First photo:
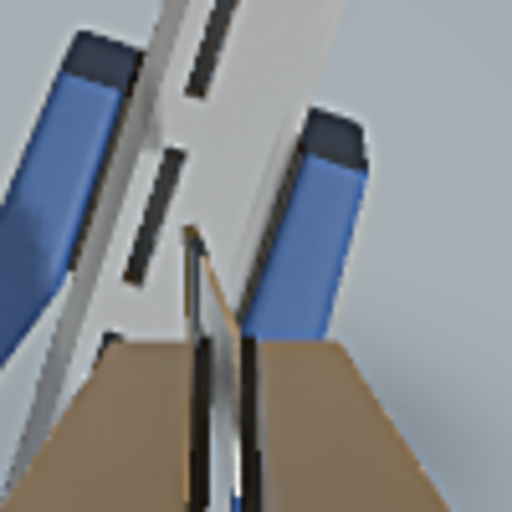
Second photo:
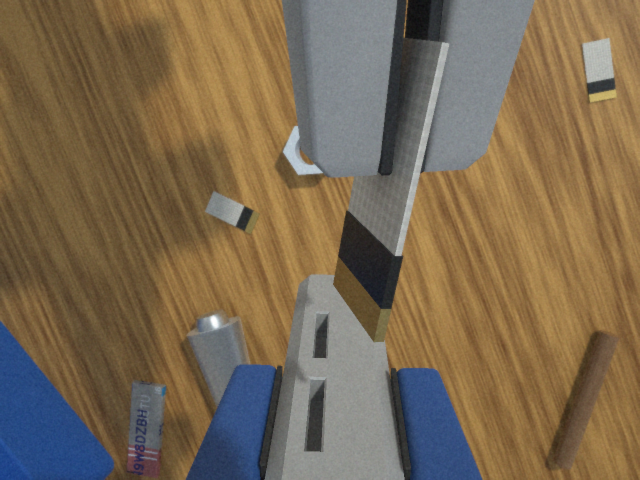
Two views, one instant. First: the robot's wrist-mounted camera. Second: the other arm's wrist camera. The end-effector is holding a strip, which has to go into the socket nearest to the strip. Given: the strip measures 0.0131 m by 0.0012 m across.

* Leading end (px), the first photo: (191, 295)
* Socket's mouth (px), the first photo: (153, 216)
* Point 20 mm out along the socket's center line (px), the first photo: (143, 269)
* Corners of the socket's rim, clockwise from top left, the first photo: (166, 145), (186, 151), (141, 286), (121, 279)
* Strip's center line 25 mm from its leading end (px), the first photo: (229, 393)
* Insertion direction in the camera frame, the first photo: [0.02, -0.29, 0.96]
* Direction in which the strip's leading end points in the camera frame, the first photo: [-0.12, -0.33, 0.93]
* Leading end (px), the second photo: (356, 310)
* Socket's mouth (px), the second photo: (315, 410)
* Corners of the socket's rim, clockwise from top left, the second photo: (310, 377), (324, 378), (321, 449), (303, 449)
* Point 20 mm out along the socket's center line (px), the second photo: (315, 272)
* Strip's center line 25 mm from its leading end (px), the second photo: (400, 90)
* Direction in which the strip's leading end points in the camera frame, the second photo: [-0.16, 0.92, 0.36]
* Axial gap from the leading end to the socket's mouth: 1.61 cm
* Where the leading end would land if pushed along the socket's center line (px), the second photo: (352, 421)
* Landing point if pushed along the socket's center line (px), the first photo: (195, 250)

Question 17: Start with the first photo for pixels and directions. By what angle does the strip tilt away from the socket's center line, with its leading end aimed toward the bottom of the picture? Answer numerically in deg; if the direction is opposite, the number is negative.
-3

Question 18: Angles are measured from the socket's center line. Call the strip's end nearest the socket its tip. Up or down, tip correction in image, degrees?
Down 3°

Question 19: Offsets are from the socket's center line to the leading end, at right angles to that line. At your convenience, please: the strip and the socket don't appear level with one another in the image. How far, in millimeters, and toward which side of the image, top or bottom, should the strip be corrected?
Toward the top, 3.4 mm

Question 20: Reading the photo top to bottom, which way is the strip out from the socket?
Toward the bottom

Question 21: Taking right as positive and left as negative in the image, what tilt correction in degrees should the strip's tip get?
8°

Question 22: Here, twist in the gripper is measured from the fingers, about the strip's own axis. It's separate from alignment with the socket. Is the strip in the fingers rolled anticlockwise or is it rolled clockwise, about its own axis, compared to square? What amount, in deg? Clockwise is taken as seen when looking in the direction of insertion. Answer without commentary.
Anticlockwise, 2 deg

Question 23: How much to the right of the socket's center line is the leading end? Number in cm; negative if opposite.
0.40

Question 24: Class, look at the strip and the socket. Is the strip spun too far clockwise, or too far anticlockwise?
anticlockwise

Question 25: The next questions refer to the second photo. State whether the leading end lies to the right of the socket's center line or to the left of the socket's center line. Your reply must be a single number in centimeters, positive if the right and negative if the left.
0.49

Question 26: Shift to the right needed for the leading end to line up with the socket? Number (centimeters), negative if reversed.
-0.49
